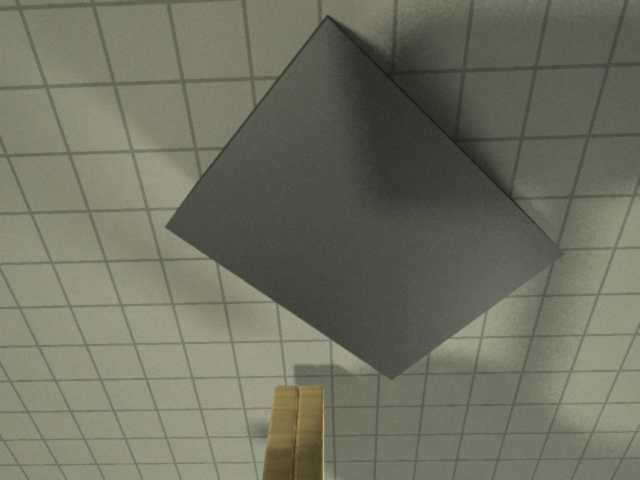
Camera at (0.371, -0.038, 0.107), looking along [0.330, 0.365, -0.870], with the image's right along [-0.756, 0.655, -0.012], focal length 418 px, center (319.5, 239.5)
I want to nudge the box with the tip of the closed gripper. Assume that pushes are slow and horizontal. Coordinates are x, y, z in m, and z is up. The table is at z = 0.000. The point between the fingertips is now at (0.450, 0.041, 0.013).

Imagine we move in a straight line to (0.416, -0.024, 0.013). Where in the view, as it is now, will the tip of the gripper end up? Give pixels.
(225, 194)

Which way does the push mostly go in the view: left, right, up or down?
up

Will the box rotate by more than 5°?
Yes.

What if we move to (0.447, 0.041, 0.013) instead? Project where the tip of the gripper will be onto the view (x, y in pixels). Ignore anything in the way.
(305, 392)

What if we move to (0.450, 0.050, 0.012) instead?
(317, 408)

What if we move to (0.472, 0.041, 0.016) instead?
(250, 432)

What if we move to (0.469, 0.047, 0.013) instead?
(270, 428)
